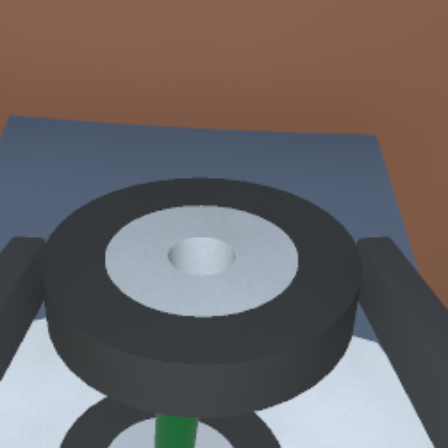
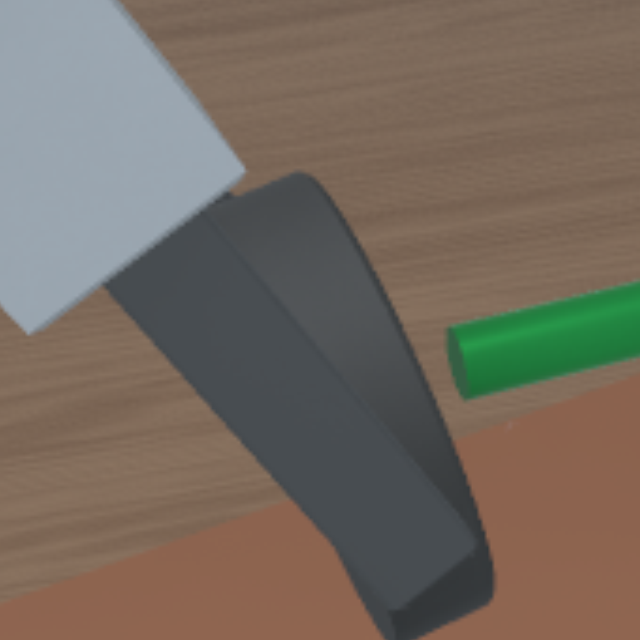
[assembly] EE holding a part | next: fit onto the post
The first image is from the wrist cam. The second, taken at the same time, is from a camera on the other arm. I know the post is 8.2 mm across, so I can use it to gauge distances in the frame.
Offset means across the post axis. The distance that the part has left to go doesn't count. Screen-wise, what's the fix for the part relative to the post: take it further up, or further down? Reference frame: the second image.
Take it further up on the screen.
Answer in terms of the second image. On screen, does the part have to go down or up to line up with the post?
Up
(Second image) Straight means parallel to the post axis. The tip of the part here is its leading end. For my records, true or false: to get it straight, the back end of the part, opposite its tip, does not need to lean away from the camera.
True
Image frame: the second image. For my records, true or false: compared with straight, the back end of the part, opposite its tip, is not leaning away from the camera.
False
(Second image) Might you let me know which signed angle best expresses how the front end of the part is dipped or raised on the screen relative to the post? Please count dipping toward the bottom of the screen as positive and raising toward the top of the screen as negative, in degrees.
-11°
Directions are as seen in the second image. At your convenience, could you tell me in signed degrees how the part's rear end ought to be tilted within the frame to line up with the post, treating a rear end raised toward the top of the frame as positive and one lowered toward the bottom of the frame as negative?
+11°
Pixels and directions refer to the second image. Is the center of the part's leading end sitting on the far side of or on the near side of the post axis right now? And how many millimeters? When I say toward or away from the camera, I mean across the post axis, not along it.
3 mm to the far side
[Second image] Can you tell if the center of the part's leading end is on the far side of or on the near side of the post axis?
far side
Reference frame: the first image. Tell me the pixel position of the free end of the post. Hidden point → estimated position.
(184,342)
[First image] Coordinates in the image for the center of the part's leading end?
(200,310)
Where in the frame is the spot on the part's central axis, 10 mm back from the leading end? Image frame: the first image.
(201,263)
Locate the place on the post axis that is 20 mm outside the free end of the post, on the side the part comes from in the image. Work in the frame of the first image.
(191,264)
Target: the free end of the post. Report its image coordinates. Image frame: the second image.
(456,363)
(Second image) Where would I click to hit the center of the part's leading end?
(396,384)
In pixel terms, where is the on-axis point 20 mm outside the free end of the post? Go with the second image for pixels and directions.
(272,408)
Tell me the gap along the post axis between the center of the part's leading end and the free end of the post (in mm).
6
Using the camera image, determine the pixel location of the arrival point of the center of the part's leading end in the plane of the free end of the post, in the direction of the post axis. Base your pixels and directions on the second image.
(452,370)
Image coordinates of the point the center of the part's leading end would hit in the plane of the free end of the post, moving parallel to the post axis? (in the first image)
(198,333)
